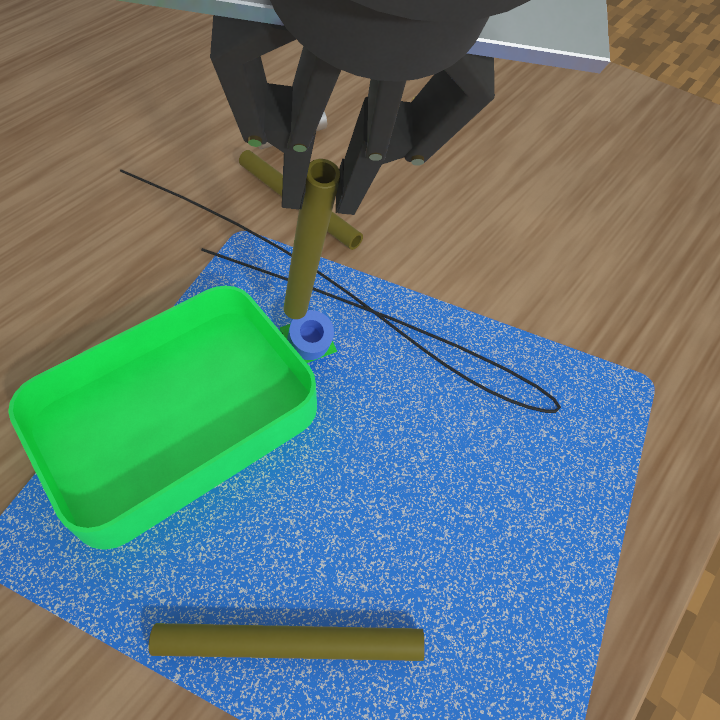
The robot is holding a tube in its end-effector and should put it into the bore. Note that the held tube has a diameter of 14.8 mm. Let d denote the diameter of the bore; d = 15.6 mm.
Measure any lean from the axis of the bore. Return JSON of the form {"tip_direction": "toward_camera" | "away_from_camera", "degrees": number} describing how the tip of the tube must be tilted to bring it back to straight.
{"tip_direction": "away_from_camera", "degrees": 5}
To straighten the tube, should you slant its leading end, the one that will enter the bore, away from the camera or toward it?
away
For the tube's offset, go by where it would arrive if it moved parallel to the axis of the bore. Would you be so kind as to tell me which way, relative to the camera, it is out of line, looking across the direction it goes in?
Away from the camera
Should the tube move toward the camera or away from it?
toward
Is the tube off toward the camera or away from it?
away
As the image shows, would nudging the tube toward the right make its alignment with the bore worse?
No
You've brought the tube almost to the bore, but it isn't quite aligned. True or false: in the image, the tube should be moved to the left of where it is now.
False
